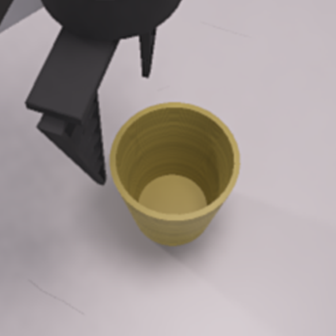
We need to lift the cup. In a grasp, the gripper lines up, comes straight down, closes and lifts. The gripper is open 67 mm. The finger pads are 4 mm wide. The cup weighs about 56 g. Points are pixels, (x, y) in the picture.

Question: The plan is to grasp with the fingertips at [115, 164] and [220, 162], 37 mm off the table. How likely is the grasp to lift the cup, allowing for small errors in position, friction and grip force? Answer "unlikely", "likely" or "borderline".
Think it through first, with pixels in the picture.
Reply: Way in: a finger hits the cup at [226, 130].
Answer: unlikely
